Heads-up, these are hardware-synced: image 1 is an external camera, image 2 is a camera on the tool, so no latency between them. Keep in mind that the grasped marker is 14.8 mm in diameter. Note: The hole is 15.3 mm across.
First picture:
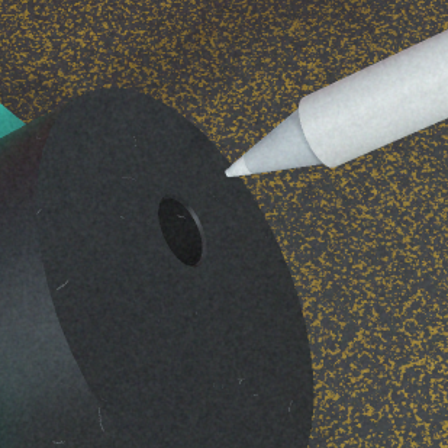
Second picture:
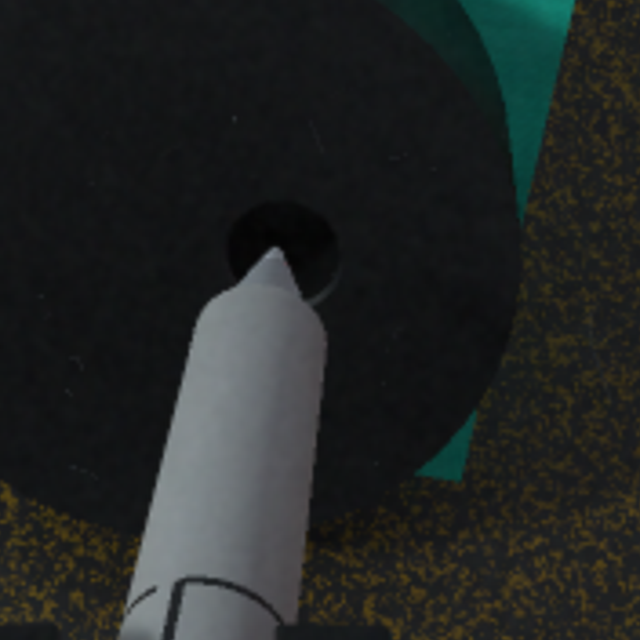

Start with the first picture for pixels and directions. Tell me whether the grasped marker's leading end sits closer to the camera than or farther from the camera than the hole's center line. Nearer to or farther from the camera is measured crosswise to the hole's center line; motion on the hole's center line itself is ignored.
closer
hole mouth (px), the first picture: (183, 230)
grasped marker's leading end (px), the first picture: (227, 173)
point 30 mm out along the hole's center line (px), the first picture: (300, 177)
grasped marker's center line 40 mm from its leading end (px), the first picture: (401, 95)
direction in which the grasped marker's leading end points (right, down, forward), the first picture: [-0.84, 0.33, 0.43]
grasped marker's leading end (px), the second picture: (276, 253)
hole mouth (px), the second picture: (282, 256)
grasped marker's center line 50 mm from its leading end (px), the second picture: (233, 489)
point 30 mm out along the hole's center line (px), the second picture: (263, 368)
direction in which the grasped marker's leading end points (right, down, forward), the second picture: [0.14, -0.46, 0.88]
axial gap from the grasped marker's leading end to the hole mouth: 19 mm
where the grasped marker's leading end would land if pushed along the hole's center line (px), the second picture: (287, 188)
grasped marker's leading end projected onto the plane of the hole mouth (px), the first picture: (152, 208)
